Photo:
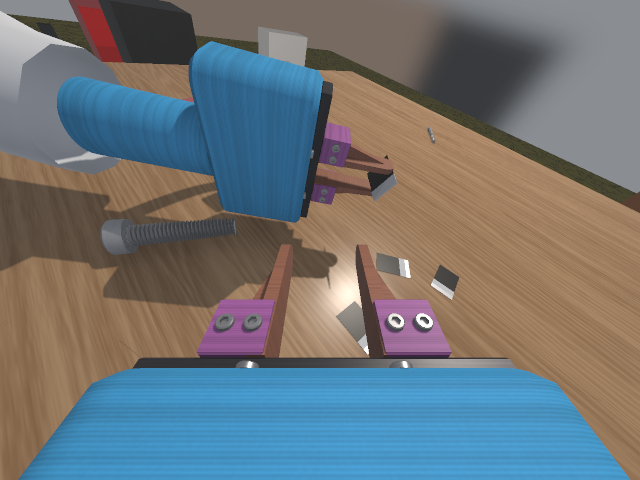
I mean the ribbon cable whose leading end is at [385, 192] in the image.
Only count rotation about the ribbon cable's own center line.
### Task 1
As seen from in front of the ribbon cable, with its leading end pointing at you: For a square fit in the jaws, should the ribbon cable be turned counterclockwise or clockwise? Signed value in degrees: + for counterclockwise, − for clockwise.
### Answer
25
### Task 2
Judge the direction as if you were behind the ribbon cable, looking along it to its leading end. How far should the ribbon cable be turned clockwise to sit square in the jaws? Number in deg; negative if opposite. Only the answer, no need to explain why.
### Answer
25
